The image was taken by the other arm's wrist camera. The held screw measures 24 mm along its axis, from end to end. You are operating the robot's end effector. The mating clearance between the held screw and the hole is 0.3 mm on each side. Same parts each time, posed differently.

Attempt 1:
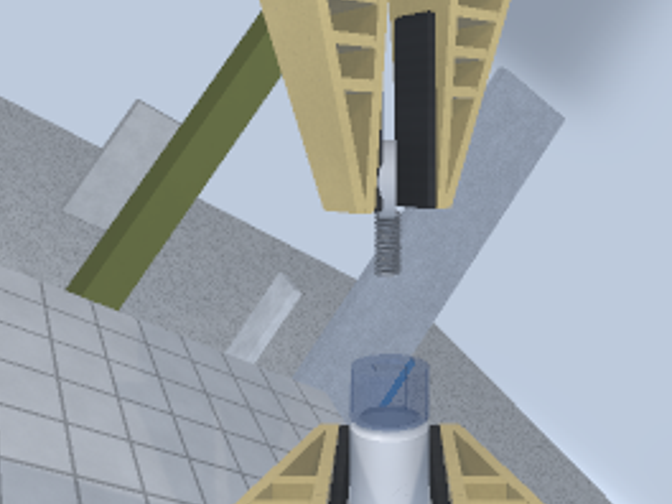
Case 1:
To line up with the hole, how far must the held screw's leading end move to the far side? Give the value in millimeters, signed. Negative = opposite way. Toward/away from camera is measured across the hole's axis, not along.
+1.9
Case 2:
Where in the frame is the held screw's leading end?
(387, 274)
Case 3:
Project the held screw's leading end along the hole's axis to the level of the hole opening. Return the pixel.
(387, 368)

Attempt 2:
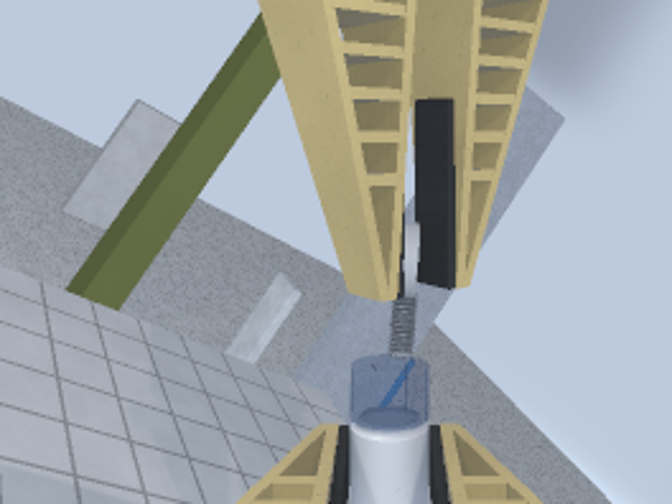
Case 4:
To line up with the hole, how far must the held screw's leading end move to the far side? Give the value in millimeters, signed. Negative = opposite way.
-4.2
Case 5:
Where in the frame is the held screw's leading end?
(400, 354)
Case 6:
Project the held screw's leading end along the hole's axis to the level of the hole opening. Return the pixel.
(400, 358)
